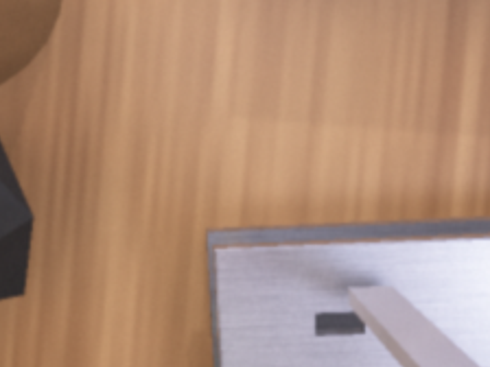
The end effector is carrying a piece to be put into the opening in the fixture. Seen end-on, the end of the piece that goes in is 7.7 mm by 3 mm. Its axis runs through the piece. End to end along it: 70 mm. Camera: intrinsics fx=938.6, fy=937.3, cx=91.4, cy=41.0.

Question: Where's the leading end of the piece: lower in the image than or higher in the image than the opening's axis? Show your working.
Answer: Tip at (370, 295), opening at (339, 323)
Gap along the axis ≈ 2.4 mm
Pushed straight in, it lands at (367, 291)
Its miss has a component of 32.6 px toward the top of the picture
Scale that way ≈ 5.61 px/mm
Offset = 32.6 / 5.61 = 5.8 mm
Final answer: higher

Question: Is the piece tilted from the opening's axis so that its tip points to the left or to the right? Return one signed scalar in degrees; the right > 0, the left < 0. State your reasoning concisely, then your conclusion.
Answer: Tip at (370, 295)
30 mm back along its center line: (428, 355)
If it were straight, that would be at (424, 355)
The difference has a component of 4.1 px to the right
At about 7.11 px/mm, that's 4.1 / 7.11 = 0.6 mm
Its rear end leans asin(0.6 / 30) = 1° that way, so its tip points to the left
Final answer: -1

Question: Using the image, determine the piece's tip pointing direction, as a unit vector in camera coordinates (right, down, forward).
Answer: [0.02, -0.02, 1.00]
